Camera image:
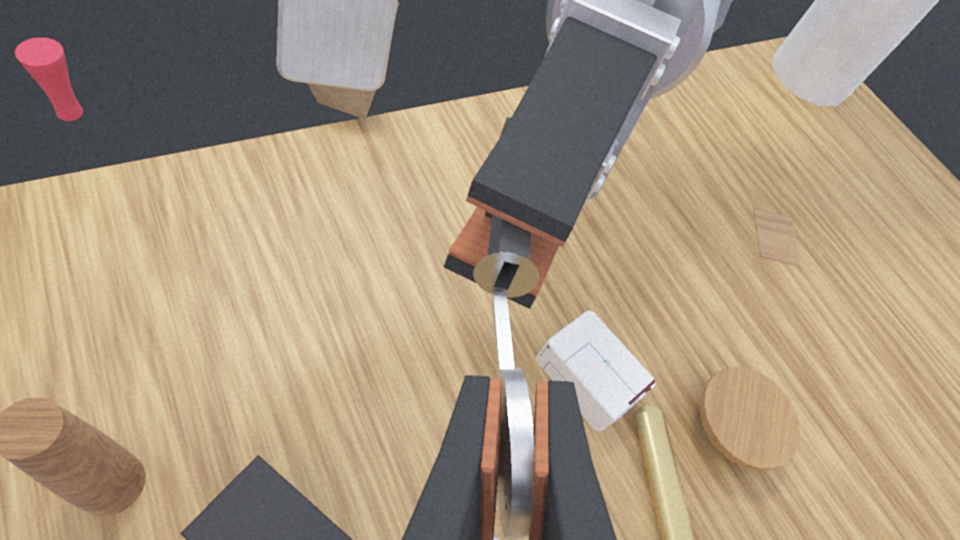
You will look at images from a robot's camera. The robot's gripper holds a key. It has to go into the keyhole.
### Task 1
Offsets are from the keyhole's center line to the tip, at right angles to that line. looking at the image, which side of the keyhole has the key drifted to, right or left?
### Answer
left
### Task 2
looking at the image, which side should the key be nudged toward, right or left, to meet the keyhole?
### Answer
right
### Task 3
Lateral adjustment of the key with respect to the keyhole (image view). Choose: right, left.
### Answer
Right
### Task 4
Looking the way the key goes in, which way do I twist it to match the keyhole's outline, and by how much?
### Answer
Clockwise, 12.3°
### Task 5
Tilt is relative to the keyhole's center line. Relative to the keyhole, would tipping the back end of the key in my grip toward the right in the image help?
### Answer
No
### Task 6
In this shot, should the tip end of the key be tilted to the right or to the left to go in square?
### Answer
It should be tilted to the right.
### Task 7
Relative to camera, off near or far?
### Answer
Far
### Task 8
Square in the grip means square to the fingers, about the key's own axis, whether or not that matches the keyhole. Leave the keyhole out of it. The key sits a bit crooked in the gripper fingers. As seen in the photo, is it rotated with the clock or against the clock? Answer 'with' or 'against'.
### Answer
with
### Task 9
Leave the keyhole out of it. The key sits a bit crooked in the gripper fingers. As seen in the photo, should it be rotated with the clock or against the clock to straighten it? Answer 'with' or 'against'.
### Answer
against
